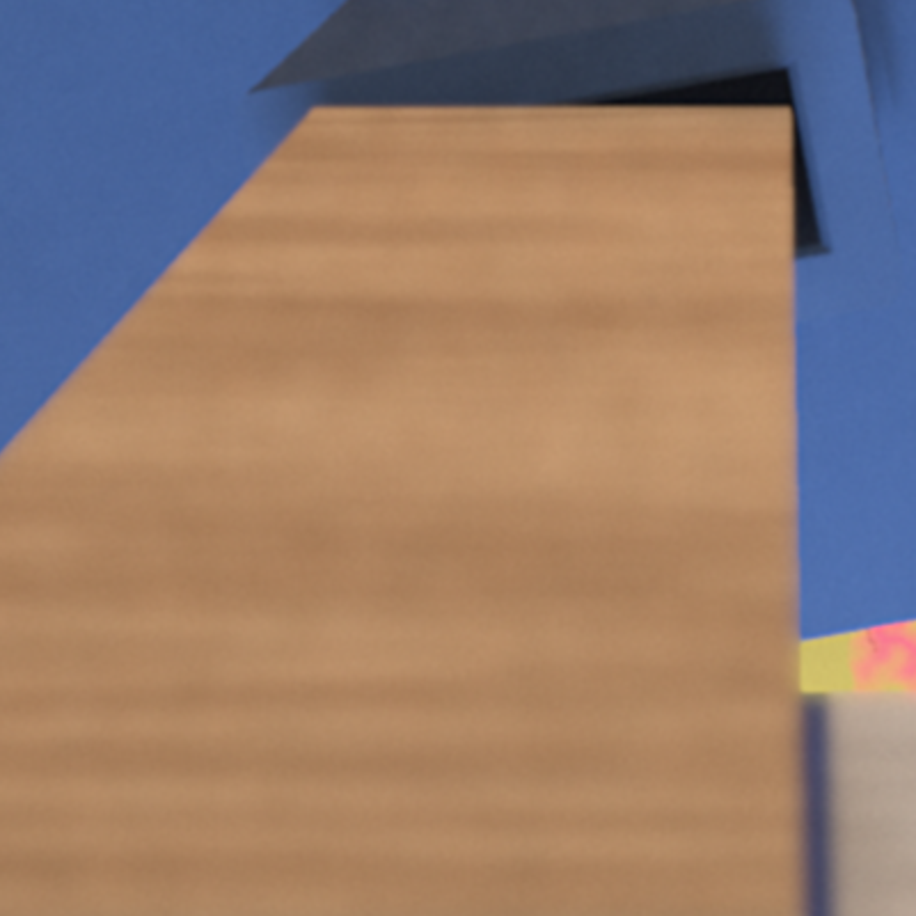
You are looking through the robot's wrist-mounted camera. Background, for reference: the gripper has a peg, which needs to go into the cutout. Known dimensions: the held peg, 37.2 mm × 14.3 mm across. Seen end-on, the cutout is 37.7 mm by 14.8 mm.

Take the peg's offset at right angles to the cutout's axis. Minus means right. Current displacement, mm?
1.3 mm
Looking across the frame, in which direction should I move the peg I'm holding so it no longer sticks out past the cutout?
To the right.
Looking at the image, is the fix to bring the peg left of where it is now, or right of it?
The fix is to bring it right.
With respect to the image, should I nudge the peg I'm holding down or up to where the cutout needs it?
down
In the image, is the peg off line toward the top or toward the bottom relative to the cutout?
Toward the top
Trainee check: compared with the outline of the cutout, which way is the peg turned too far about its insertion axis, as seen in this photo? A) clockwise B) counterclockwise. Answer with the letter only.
A
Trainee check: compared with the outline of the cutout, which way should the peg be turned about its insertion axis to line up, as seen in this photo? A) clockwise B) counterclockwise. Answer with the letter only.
B
